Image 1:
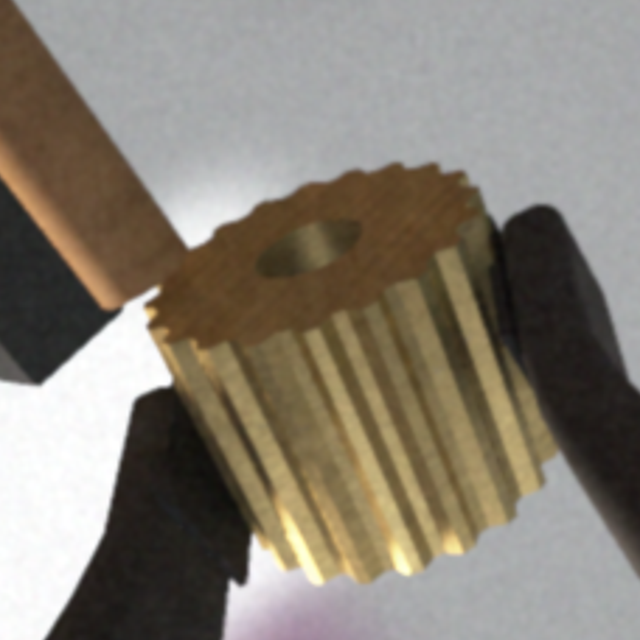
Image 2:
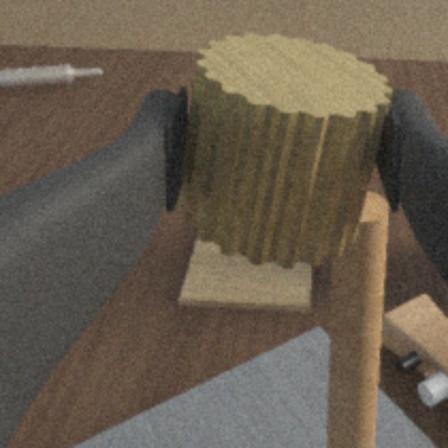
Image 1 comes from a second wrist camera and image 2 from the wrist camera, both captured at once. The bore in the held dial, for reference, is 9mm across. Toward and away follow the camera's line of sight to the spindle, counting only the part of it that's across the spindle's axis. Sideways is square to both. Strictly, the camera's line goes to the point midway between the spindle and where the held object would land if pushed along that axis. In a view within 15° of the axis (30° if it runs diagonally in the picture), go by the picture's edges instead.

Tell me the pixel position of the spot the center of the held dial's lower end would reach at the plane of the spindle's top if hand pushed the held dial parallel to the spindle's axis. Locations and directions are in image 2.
(268, 221)
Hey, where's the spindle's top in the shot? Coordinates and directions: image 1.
(145, 275)
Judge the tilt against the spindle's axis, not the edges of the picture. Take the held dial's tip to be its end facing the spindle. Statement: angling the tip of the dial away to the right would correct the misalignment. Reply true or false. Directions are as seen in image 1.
false
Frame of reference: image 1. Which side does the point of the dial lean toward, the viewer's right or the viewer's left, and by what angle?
The viewer's right, 9°
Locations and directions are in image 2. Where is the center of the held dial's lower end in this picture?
(268, 207)
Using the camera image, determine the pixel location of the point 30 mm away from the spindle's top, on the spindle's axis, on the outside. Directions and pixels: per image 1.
(329, 524)
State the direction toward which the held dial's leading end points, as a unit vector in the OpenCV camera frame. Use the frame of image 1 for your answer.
[-0.32, -0.79, -0.52]
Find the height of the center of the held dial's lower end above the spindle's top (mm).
2.5
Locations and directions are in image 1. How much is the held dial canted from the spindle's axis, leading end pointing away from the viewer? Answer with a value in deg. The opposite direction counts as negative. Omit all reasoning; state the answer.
-4
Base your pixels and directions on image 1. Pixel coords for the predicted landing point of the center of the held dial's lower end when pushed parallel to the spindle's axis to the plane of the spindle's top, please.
(291, 221)
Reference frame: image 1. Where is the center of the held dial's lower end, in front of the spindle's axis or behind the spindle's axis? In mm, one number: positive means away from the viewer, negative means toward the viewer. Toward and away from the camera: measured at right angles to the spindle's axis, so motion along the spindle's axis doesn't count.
-9.5
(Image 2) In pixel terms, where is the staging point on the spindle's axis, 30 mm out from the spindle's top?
(369, 26)
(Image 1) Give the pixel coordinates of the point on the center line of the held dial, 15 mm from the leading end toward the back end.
(373, 401)
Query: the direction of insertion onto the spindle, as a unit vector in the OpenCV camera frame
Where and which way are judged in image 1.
[-0.48, -0.74, -0.48]
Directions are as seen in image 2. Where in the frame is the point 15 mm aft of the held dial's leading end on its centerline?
(285, 119)
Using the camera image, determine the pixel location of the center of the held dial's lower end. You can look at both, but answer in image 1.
(308, 247)
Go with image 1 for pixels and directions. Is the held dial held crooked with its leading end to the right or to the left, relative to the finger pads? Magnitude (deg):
10° right
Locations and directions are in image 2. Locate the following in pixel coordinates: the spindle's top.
(361, 205)
